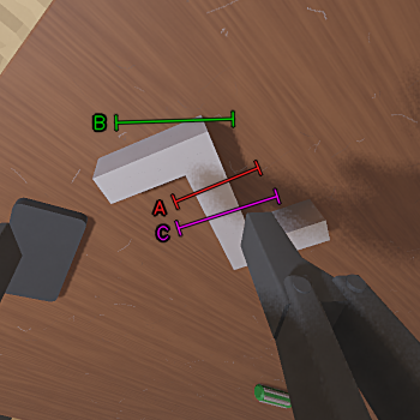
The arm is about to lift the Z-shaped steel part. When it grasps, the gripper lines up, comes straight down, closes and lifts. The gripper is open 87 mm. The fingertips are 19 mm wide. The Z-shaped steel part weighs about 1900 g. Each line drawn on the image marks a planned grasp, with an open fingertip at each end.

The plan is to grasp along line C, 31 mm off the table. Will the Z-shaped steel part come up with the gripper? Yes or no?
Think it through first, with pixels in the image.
Open fingertips: [178, 228] and [277, 196]
Way in: clear.
Between the pads: nothing. They close 2 mm short of it.
Answer: No
